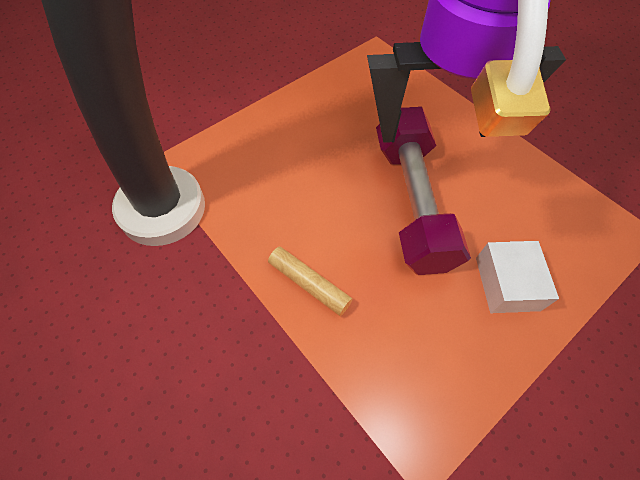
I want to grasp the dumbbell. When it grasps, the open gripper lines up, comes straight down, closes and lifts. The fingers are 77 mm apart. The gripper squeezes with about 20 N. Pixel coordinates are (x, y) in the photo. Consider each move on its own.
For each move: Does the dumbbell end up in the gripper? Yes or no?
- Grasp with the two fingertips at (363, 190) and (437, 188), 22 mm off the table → Yes
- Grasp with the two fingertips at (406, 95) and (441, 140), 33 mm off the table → No
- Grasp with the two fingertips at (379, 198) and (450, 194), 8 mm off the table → Yes
